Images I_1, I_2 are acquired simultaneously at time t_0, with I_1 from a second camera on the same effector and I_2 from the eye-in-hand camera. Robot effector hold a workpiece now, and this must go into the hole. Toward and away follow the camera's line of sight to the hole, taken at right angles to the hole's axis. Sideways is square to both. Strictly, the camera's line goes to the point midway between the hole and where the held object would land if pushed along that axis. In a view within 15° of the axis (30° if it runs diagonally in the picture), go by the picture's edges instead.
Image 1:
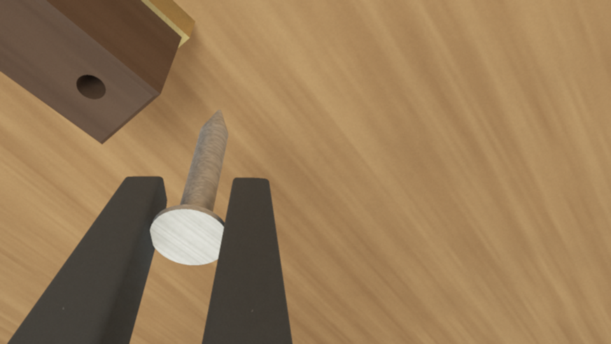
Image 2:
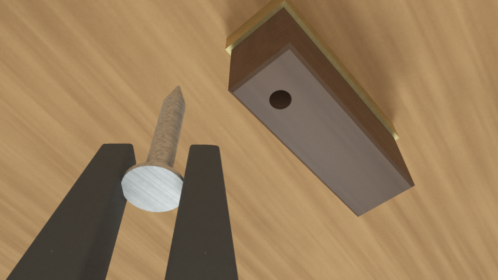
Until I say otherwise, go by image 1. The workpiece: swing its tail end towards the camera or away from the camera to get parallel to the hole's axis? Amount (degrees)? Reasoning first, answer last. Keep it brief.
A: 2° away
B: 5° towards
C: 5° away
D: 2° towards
Tip at (219, 111)
30 mm back along its center line: (194, 215)
If it were straight, that would be at (194, 221)
The difference has a component of 5.9 px towards the camera
At about 4.55 px/mm, that's 5.9 / 4.55 = 1.3 mm
Its tail end leans asin(1.3 / 30) = 2° that way, so its tip points away from the camera
Answer: A
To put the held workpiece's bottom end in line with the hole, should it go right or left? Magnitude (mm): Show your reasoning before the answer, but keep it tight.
Tip at (219, 111), hole at (91, 87)
Gap along the axis ≈ 1.4 mm
Pushed straight in, it lands at (220, 107)
Its miss has a component of 127.9 px right
Scale that way ≈ 5.32 px/mm
Offset = 127.9 / 5.32 = 24.0 mm
Answer: 24.0 mm left
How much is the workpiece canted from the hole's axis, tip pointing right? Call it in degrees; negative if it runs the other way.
+1
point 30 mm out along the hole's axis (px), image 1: (32, 193)
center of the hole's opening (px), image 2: (280, 99)
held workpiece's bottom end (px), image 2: (178, 86)
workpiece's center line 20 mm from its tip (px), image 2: (166, 138)
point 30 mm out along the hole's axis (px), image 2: (288, 178)
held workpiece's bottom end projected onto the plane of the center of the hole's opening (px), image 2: (179, 83)
